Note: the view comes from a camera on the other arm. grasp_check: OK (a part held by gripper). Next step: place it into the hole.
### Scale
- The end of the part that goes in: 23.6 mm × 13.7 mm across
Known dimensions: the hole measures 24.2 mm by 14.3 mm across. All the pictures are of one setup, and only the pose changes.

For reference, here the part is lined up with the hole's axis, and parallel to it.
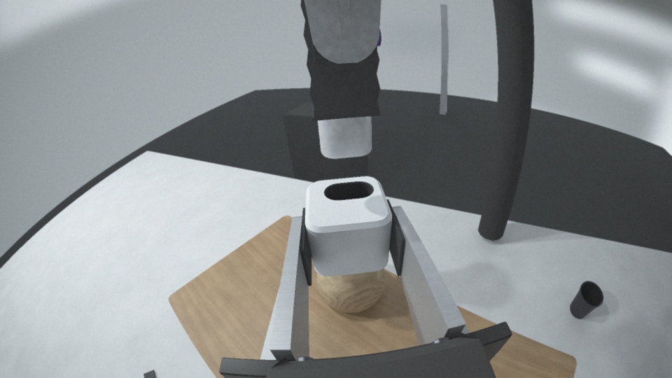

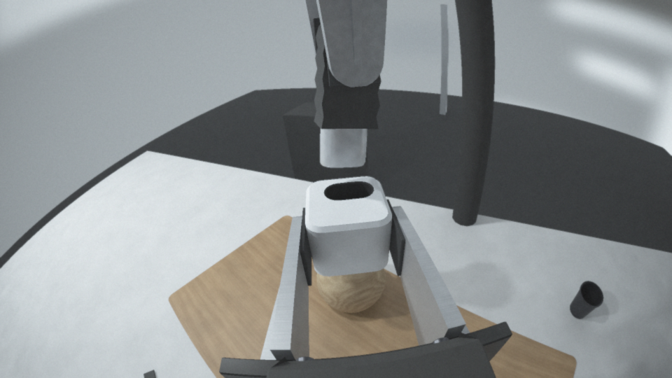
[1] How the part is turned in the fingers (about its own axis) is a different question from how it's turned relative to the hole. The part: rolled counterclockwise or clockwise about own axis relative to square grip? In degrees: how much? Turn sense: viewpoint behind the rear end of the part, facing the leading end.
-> Clockwise, 1°
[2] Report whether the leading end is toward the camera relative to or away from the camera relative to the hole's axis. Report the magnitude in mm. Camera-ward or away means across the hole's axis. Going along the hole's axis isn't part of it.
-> Away, 9.2 mm
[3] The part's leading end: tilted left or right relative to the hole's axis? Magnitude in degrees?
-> Left, 6°
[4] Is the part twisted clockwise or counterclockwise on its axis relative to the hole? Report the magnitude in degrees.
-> Counterclockwise, 9°
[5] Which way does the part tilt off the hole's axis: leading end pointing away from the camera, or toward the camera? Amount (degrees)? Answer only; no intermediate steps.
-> Toward, 11°
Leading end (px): (342, 163)

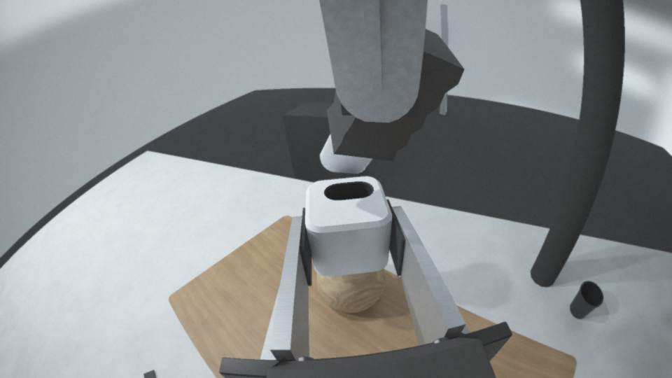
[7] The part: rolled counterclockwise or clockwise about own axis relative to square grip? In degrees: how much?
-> Counterclockwise, 31°
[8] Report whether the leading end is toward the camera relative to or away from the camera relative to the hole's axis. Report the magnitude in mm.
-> Away, 2.0 mm
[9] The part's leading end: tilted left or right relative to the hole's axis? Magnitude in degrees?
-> Left, 24°
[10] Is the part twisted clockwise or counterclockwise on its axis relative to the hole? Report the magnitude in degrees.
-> Counterclockwise, 7°
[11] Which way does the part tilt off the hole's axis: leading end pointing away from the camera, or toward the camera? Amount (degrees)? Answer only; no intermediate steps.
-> Away, 26°
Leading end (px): (342, 161)

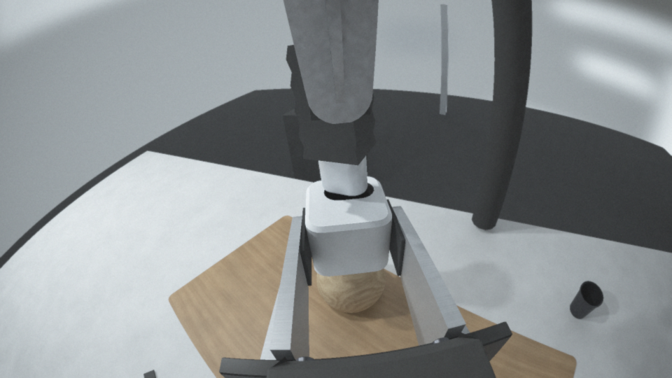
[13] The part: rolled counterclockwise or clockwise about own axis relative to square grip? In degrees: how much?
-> Clockwise, 29°
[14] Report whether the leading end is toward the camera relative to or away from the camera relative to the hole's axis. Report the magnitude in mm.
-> Toward, 0.2 mm
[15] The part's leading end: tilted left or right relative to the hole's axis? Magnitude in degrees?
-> Right, 2°
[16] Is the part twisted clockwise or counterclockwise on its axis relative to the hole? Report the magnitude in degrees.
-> Clockwise, 29°
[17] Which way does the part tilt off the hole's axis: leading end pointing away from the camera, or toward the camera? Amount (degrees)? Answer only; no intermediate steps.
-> Toward, 1°
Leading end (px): (344, 186)

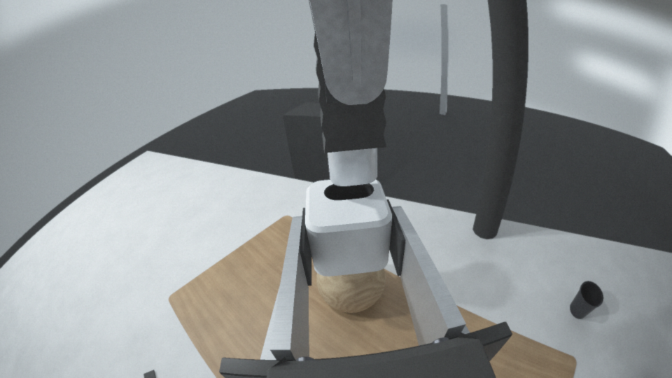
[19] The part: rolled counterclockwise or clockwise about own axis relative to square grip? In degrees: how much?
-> 0°
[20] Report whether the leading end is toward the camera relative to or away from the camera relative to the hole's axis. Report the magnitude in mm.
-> Away, 1.2 mm
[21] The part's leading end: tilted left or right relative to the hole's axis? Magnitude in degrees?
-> 0°
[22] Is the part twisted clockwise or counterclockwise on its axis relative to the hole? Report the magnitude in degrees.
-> Counterclockwise, 1°
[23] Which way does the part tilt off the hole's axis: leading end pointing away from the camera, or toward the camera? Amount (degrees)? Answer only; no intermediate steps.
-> Toward, 4°
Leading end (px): (353, 178)

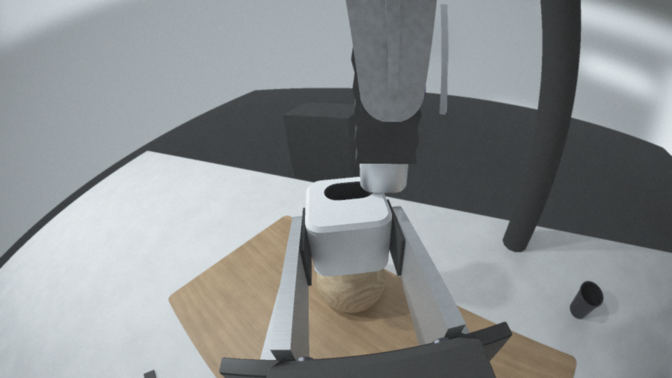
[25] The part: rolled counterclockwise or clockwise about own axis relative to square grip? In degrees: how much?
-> 0°
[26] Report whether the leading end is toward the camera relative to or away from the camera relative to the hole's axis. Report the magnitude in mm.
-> Away, 2.9 mm
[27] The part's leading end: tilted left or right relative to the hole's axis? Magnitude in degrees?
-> Left, 1°
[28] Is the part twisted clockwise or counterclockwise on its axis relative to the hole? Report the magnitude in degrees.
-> Clockwise, 9°
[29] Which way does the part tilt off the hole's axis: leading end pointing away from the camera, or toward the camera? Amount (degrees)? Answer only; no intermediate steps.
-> Away, 3°
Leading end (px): (383, 184)

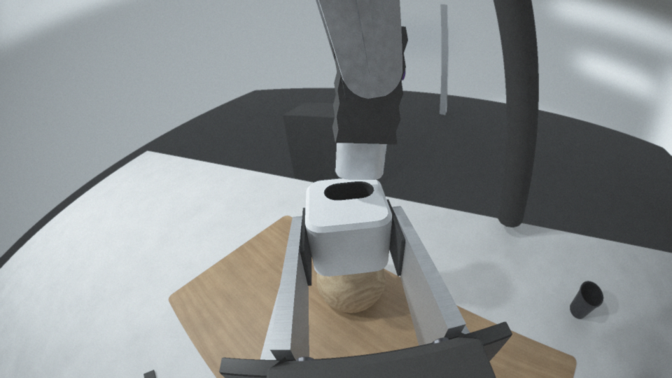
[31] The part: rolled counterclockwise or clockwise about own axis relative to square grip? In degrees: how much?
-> 0°
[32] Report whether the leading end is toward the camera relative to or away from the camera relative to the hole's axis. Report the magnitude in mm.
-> Away, 1.8 mm
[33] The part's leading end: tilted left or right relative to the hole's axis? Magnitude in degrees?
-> Left, 6°
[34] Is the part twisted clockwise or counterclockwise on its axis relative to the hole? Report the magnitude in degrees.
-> 0°
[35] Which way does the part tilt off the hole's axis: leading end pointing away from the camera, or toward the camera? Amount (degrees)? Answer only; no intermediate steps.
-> Toward, 5°
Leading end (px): (359, 173)

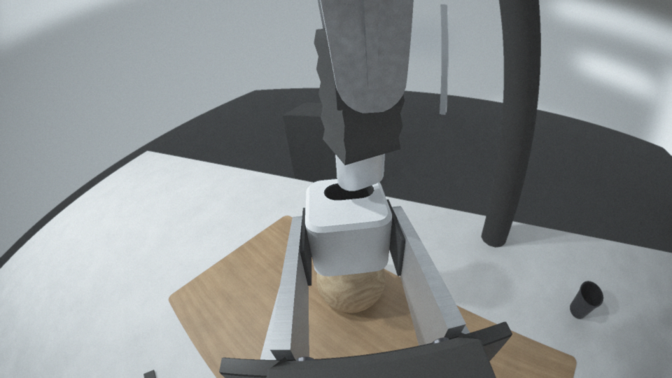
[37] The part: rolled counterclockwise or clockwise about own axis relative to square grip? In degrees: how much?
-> Counterclockwise, 19°
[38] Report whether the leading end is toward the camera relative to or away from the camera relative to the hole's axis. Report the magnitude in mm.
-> Toward, 0.8 mm
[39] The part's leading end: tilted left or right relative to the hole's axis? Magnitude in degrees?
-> Left, 1°
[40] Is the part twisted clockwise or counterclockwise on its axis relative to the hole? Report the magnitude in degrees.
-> Counterclockwise, 19°
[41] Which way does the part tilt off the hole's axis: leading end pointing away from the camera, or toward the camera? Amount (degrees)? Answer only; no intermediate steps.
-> Away, 6°
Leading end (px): (360, 179)
